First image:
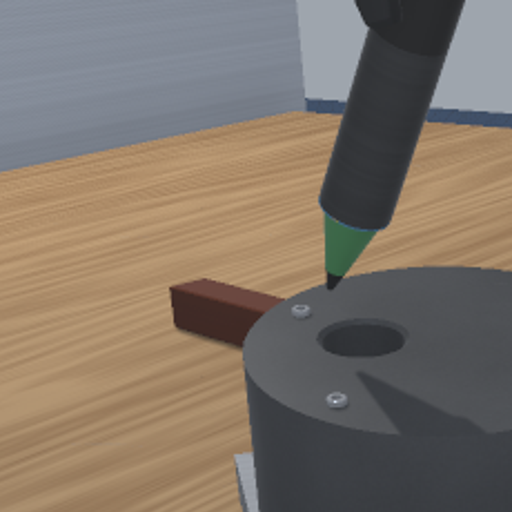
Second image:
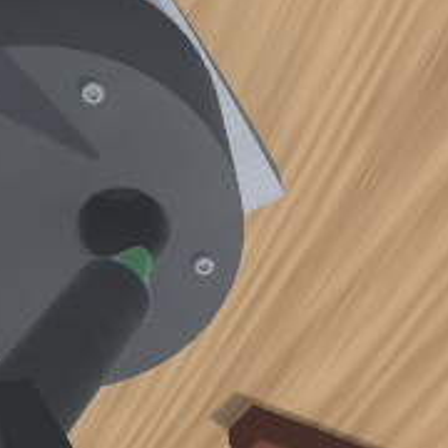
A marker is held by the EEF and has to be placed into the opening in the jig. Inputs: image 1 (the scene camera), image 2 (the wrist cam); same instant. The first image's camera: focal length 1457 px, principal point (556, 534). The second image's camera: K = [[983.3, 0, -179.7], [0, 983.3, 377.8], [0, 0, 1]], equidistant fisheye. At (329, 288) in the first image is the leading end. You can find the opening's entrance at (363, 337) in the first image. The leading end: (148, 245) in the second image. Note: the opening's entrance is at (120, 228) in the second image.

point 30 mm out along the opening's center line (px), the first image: (356, 209)
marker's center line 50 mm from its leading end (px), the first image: (393, 87)
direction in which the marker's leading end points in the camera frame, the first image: [-0.35, 0.68, 0.64]
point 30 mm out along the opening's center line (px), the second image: (121, 316)
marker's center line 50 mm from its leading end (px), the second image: (43, 383)
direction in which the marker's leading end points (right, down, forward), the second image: [0.58, -0.53, 0.62]
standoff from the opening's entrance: 1.3 cm
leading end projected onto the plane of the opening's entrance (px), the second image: (146, 209)
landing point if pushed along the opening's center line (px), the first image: (333, 343)
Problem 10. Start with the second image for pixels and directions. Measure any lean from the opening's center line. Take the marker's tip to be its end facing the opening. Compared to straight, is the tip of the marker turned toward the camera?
No
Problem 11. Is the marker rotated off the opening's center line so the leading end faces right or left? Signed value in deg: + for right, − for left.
21
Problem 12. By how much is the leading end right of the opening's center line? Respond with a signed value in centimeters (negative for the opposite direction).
0.6
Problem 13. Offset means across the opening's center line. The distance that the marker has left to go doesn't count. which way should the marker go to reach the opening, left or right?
left
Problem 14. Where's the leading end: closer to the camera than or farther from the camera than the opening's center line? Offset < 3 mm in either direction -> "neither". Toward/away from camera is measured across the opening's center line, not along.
closer
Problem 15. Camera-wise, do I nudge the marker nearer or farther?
farther
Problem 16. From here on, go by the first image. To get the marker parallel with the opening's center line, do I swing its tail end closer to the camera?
no
